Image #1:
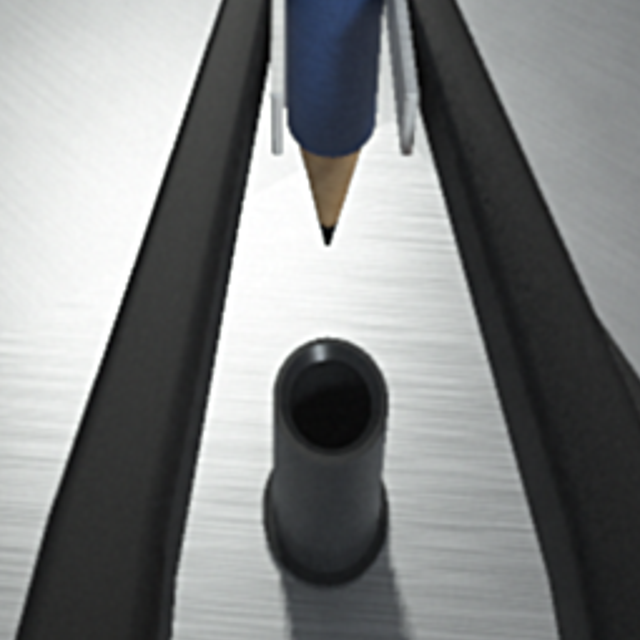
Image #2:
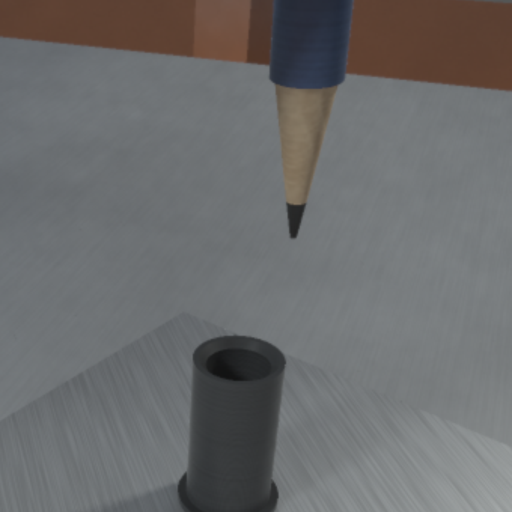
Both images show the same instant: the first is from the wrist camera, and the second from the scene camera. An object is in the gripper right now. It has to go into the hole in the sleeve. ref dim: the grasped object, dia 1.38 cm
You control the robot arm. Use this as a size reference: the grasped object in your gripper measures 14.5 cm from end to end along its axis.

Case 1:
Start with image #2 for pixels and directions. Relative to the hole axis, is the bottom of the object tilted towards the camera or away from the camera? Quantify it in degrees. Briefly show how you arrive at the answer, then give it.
If it were straight, the object would be seen about 66° from end-on
It's seen about 65° from end-on
Its rear end leans 66 - 65 = 1° towards the camera, so its bottom points away from the camera
So: 1° away

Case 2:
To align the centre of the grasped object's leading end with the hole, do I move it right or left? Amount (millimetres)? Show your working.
Bottom at (293, 237), hole at (239, 359)
Gap along the axis ≈ 26.7 mm
Pushed straight in, it lands at (280, 349)
Its miss has a component of 40.1 px right
Scale that way ≈ 4.61 px/mm
Offset = 40.1 / 4.61 = 8.7 mm
So: 8.7 mm left

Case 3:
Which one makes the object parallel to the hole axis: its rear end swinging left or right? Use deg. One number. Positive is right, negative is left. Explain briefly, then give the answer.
Bottom at (293, 237)
30 mm back along its center line: (306, 86)
If it were straight, that would be at (310, 86)
The difference has a component of 4.6 px left
At about 5.49 px/mm, that's 4.6 / 5.49 = 0.8 mm
Its rear end leans asin(0.8 / 30) = 2° that way, so its bottom points right
So: 2

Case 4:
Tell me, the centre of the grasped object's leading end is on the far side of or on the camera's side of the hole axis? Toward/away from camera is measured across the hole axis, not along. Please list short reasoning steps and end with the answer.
Image #2: bottom at (293, 237), hole at (239, 359)
Image #1: bottom at (327, 243), hole at (330, 397)
Let g be the gap along the axis, d the offset away from image #2's camera, and s the offset to the right in image #2
s ≈ 8.7 mm
In image #2 it looks 25.4 mm out along the axis: 0.85 g + 0.53 d - 0.01 s = 25.4
In image #1 it looks -1.7 mm across the axis (right is positive): -0.93 d + 0.37 s = -1.7
Solving: g = 26.7 mm, d = 5.3 mm
So: Far side
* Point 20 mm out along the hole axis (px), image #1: (333, 329)
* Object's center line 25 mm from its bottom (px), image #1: (330, 146)
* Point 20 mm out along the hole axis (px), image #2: (246, 275)
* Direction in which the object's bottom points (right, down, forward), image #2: [0.03, 0.80, 0.60]
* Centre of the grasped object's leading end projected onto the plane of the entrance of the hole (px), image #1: (323, 336)

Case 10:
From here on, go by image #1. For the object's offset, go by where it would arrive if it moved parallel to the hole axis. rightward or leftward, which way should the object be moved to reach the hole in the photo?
rightward

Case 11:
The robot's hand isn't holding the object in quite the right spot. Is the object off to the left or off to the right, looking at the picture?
It's off to the left.
